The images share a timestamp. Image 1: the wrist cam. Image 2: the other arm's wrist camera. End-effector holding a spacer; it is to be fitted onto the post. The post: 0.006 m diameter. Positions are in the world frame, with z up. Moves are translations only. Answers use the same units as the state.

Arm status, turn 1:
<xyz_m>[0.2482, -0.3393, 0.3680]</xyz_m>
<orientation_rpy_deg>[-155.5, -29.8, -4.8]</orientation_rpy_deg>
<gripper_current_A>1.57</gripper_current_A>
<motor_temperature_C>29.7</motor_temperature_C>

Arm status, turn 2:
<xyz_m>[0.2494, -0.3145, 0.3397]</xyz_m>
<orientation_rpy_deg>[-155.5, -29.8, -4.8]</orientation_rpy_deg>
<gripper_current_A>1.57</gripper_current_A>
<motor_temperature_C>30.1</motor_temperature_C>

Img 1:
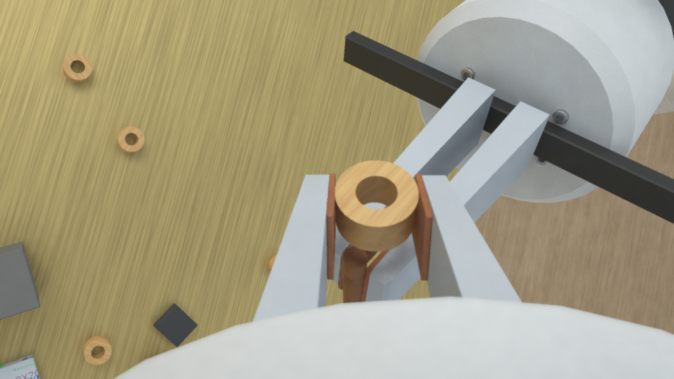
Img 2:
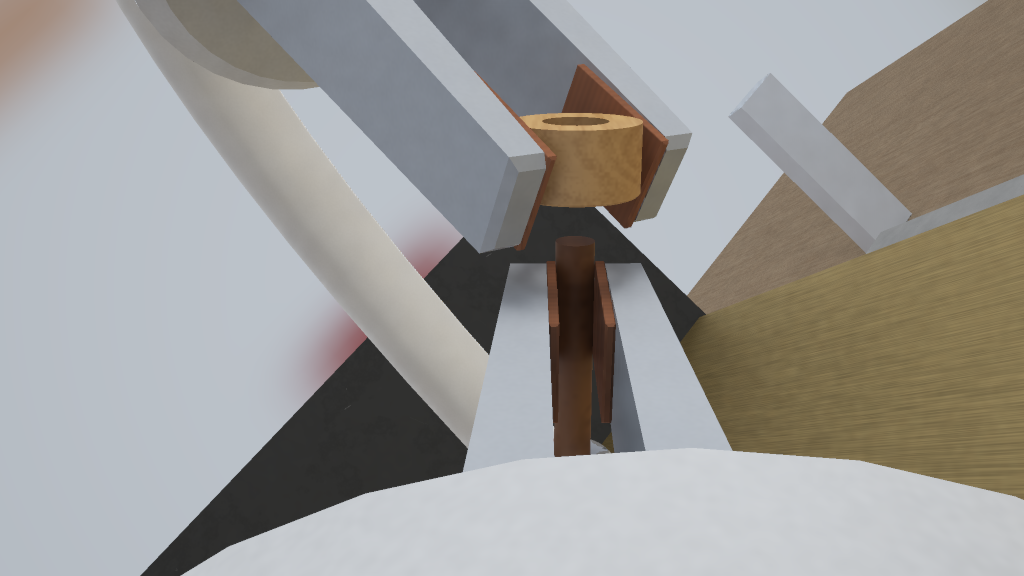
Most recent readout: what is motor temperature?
30.1 C
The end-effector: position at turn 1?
[0.2482, -0.3393, 0.3680]
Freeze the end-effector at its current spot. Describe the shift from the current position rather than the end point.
[0.0000, 0.0000, 0.0000]
